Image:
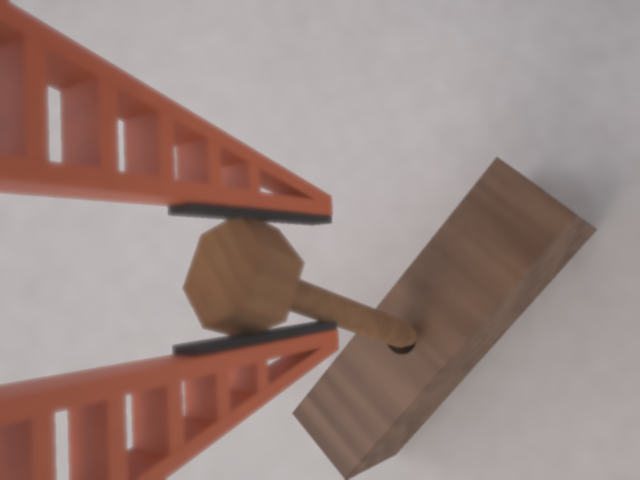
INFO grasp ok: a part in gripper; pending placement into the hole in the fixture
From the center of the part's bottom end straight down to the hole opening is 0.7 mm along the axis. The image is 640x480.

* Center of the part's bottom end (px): [409, 336]
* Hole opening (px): [400, 337]
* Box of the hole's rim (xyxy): [385, 320, 416, 354]
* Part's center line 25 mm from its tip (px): [351, 315]
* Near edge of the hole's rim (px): [416, 335]
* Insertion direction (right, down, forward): [0.53, 0.08, 0.84]
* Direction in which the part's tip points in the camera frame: [0.63, 0.31, 0.71]
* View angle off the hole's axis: 24.8°
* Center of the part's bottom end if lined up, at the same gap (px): [399, 337]
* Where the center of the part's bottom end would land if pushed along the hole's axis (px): [410, 336]
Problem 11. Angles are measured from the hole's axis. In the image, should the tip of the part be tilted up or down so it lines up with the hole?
up
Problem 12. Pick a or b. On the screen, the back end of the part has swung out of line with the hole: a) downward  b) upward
b
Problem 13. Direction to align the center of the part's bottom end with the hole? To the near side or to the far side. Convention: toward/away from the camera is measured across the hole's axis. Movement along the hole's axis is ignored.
Far side
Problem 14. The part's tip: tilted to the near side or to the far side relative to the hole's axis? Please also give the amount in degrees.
6.1° to the near side
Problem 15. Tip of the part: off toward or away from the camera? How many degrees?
Toward, 6.1°
